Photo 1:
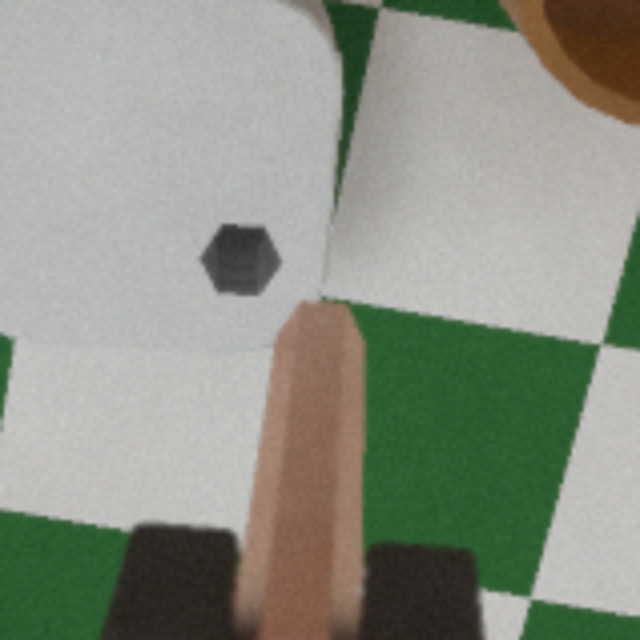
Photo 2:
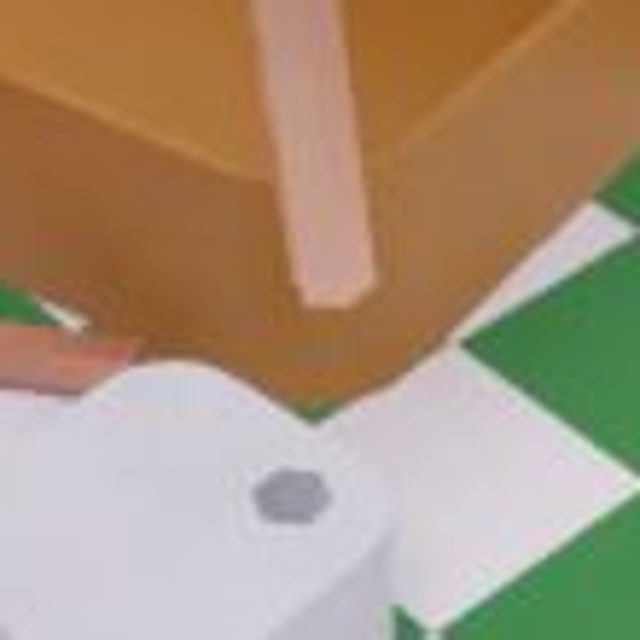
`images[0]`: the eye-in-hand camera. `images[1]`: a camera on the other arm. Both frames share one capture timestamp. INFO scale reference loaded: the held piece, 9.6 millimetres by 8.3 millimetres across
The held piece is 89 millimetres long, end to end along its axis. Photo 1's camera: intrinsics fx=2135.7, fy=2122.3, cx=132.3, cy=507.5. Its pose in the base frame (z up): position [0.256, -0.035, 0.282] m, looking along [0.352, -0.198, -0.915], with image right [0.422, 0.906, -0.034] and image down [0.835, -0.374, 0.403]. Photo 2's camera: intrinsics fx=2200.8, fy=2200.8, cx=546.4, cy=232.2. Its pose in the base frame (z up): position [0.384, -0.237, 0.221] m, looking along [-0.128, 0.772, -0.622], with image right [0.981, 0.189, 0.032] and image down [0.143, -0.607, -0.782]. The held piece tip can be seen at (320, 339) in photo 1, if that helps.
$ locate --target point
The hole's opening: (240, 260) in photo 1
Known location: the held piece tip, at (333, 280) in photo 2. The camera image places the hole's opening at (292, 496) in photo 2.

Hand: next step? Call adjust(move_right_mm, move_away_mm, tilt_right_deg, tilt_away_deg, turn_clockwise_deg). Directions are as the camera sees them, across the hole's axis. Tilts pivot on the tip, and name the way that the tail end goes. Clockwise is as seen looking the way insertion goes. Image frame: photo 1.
adjust(-8.1, -1.2, 4, 3, 0)
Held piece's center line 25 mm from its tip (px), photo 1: (314, 411)
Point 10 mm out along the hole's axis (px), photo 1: (242, 286)
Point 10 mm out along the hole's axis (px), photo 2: (289, 434)
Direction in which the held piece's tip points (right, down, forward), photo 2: [0.05, 0.76, 0.64]
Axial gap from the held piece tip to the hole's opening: 27 mm
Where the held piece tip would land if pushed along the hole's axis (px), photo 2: (340, 458)
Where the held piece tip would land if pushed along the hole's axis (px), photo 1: (309, 263)
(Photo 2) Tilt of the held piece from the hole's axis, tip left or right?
Right
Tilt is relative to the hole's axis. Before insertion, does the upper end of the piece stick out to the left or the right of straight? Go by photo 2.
left
